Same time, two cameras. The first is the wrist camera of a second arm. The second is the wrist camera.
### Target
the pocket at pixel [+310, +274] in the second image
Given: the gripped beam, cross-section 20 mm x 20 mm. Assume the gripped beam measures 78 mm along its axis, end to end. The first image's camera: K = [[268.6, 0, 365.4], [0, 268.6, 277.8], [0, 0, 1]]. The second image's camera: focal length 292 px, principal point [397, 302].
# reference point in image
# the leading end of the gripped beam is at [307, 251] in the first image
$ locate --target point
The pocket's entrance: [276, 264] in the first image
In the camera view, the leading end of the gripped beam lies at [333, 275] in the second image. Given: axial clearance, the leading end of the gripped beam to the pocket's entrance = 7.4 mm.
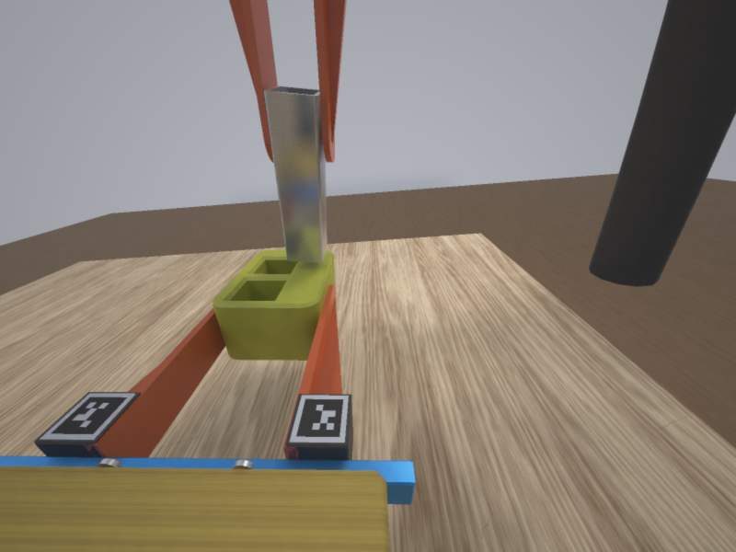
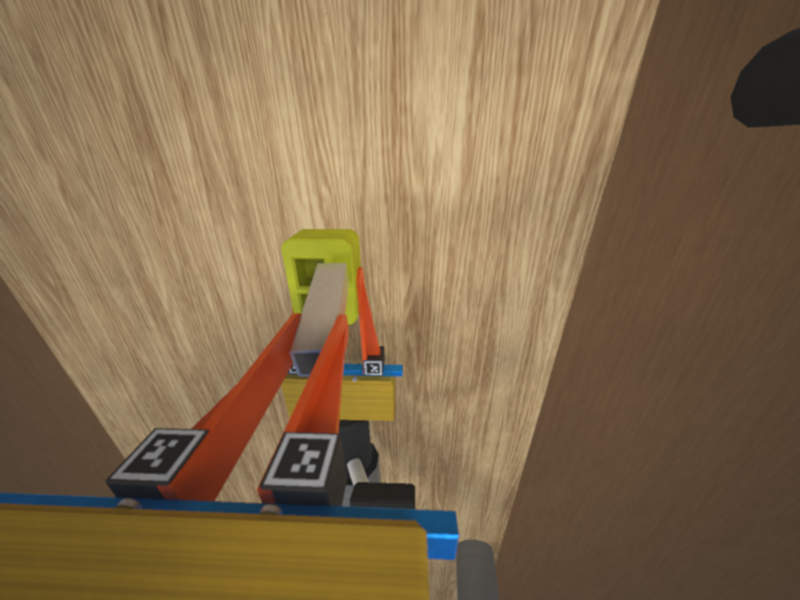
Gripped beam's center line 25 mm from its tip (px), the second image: [328, 297]
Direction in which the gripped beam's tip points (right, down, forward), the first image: [-0.08, 0.76, 0.64]
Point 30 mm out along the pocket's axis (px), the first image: [267, 213]
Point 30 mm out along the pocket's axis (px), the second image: [296, 291]
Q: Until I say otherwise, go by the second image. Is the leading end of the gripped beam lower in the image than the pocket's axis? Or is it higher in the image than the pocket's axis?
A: Higher
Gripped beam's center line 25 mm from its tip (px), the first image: [305, 212]
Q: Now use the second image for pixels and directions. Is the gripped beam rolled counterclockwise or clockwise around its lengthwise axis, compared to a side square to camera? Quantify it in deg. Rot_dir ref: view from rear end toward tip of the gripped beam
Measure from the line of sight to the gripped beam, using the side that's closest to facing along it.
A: 18.3 deg counterclockwise
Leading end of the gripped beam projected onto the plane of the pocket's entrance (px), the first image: [309, 263]
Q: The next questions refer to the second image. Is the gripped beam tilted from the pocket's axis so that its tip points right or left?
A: Left
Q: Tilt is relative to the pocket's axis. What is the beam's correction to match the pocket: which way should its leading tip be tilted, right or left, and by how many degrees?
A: Right, 4.9 degrees
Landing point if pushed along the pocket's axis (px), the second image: [335, 271]
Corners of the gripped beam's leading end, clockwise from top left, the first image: [294, 241], [327, 243], [322, 263], [286, 260]
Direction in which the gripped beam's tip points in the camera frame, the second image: [-0.04, -0.64, 0.77]
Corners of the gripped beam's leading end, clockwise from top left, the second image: [316, 263], [346, 262], [349, 286], [321, 287]
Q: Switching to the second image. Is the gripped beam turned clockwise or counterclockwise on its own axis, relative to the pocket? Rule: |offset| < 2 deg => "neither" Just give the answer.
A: neither
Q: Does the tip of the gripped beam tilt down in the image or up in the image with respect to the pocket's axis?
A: Up
